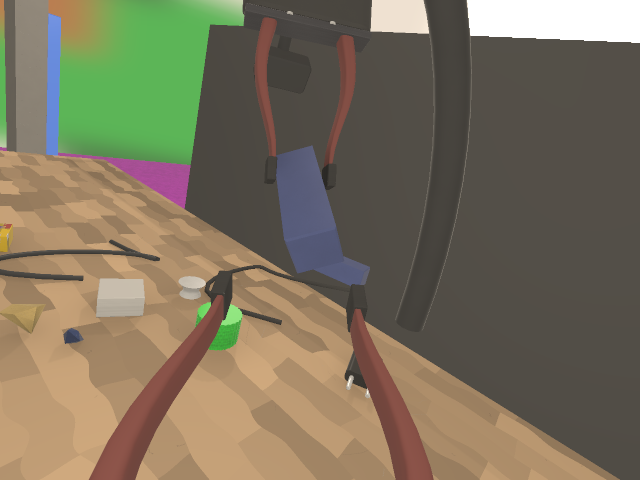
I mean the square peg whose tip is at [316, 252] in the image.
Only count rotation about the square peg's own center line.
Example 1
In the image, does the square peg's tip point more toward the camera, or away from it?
Toward
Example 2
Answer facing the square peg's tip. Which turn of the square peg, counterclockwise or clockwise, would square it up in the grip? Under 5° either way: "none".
Clockwise
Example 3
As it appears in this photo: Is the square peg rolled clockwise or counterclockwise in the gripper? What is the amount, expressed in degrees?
25° counterclockwise
